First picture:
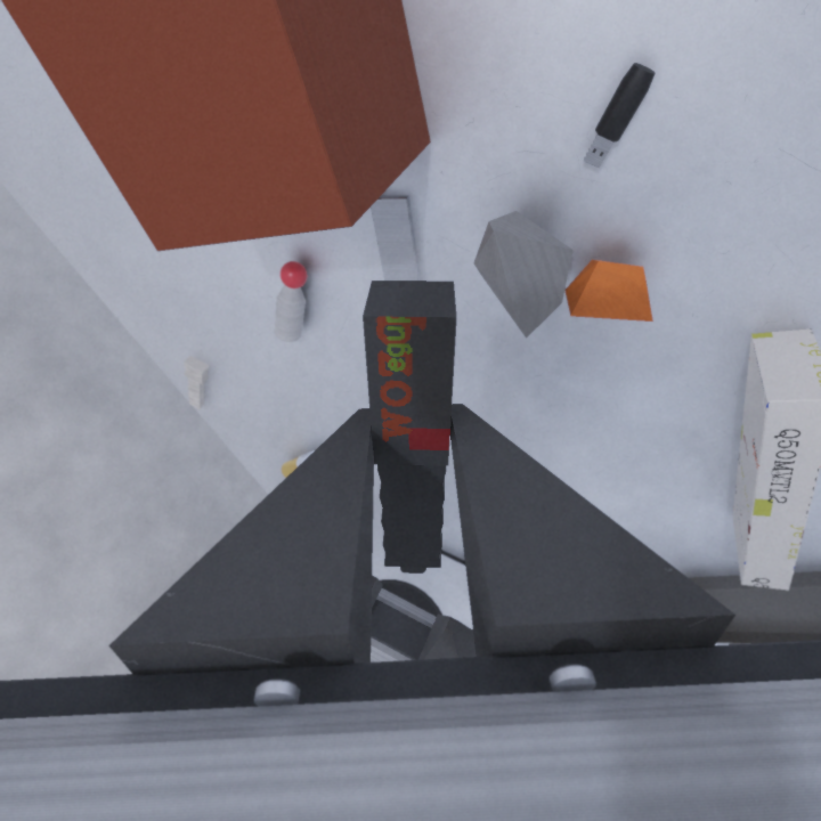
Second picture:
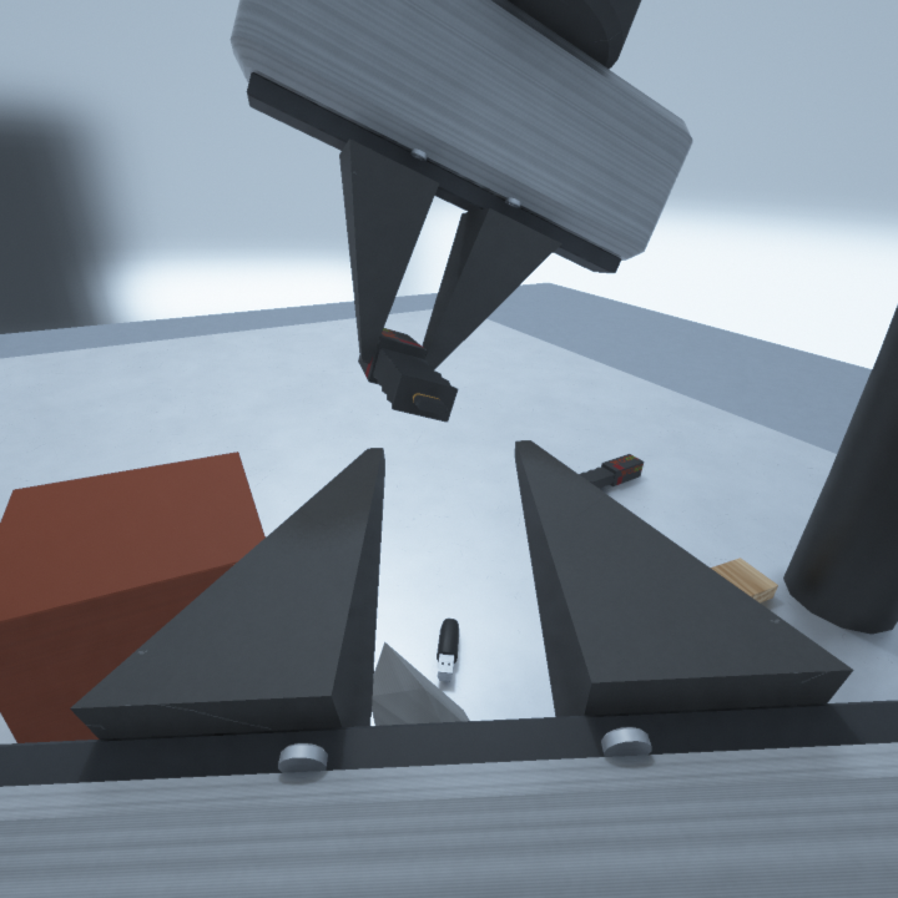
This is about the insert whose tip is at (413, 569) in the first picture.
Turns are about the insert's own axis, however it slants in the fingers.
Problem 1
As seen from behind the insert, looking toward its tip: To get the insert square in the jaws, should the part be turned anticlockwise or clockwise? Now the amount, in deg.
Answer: anticlockwise, 3.9°
